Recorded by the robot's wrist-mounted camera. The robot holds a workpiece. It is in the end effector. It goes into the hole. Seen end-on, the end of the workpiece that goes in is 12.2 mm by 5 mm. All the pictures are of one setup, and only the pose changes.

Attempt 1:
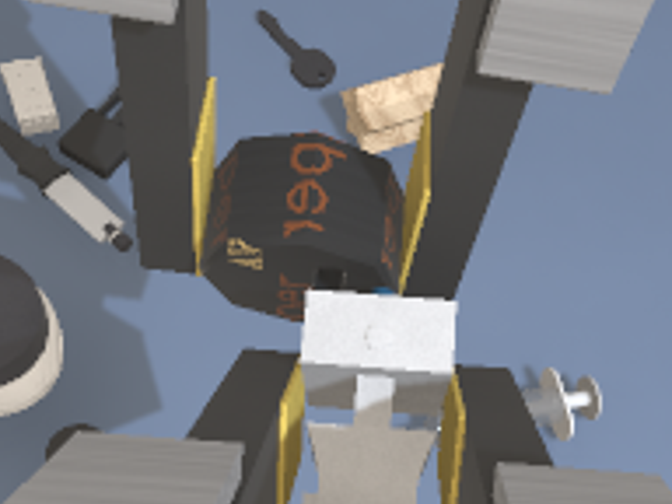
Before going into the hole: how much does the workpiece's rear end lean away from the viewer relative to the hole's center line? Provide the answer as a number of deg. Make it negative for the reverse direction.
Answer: 0

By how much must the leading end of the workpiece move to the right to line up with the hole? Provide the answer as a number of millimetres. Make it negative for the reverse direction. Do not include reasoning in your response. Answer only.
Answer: -11
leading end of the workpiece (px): (381,298)
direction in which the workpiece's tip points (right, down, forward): [0.07, -0.95, 0.29]

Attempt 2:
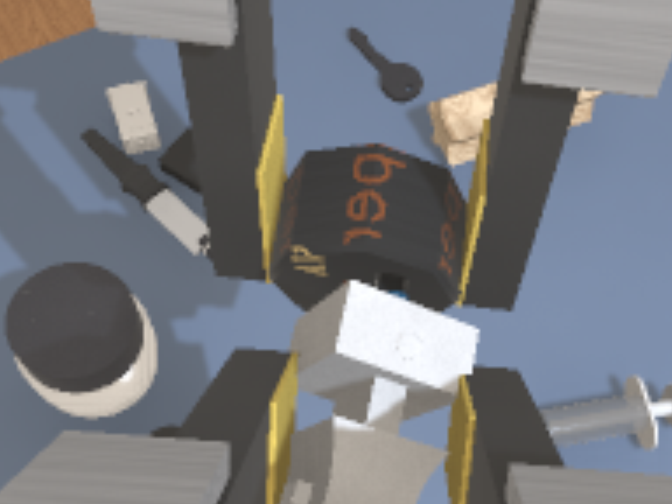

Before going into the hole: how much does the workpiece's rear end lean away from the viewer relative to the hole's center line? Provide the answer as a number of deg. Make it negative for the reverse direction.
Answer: 0
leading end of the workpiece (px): (389,300)
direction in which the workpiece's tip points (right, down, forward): [0.19, -0.94, 0.29]
